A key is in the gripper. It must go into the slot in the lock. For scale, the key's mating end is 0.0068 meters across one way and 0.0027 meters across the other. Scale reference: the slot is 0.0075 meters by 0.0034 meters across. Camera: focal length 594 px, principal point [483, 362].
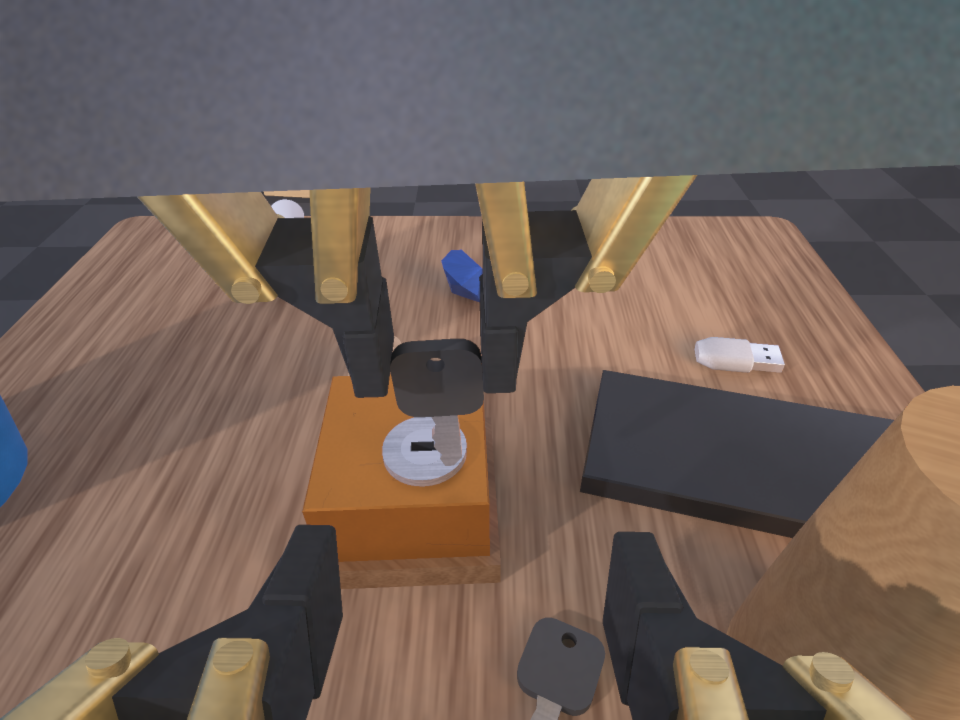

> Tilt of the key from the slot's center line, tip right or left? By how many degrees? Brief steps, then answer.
Tip at [449, 461]
30 mm back along its center line: [437, 373]
If it were straight, that would be at [442, 373]
The difference has a component of 5.3 px left
At about 4.59 px/mm, that's 5.3 / 4.59 = 1.2 mm
Its top leans asin(1.2 / 30) = 2° that way, so its tip points right
Answer: 2° right
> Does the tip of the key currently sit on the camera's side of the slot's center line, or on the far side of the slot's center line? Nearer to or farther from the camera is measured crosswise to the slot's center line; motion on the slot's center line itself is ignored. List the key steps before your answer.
Tip at [449, 461], slot at [424, 446]
Gap along the axis ≈ 6.6 mm
Pushed straight in, it lands at [450, 478]
Its miss has a component of 34.3 px towards the camera
Scale that way ≈ 2.93 px/mm
Offset = 34.3 / 2.93 = 11.7 mm
Answer: Camera's side
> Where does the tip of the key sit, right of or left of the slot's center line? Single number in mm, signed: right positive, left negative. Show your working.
Tip at [449, 461], slot at [424, 446]
Gap along the axis ≈ 6.6 mm
Pushed straight in, it lands at [450, 478]
Its miss has a component of 23.0 px right
Scale that way ≈ 3.78 px/mm
Offset = 23.0 / 3.78 = 6.1 mm
Answer: 6.1
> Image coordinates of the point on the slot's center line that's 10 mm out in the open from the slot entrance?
[421, 421]
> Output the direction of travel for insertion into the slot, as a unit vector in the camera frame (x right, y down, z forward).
[0.01, 0.75, 0.66]
